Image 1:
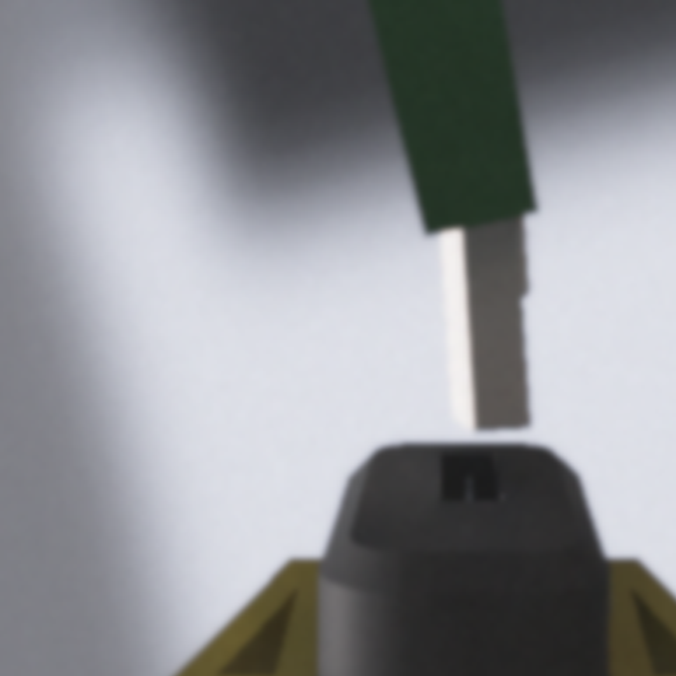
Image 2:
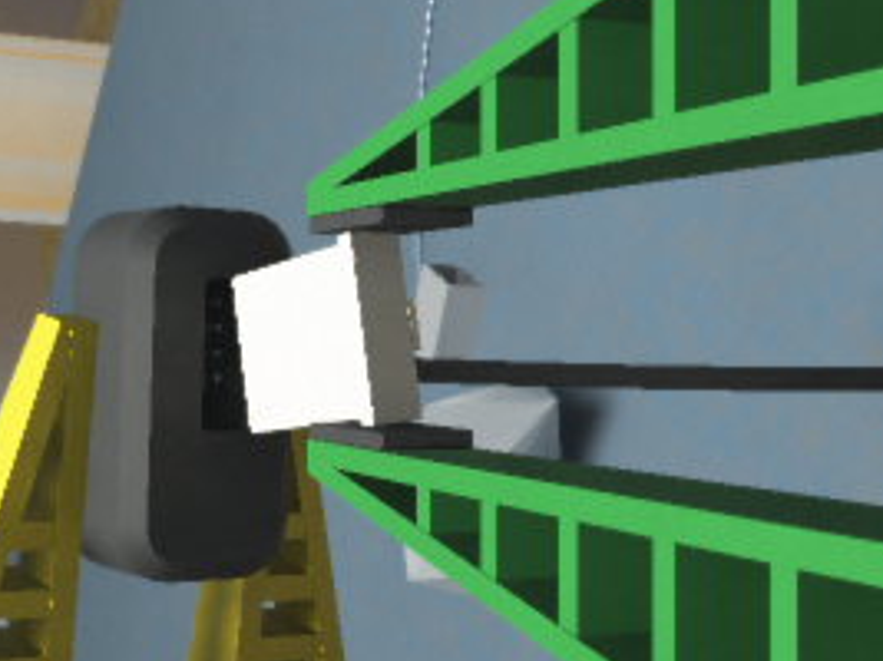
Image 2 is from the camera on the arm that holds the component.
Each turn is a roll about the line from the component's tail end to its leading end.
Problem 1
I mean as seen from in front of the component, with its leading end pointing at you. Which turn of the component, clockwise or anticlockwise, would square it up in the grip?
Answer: Anticlockwise

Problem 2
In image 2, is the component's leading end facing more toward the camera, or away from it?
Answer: Away

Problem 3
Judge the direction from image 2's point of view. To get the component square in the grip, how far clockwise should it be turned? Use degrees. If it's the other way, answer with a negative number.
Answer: +4.0
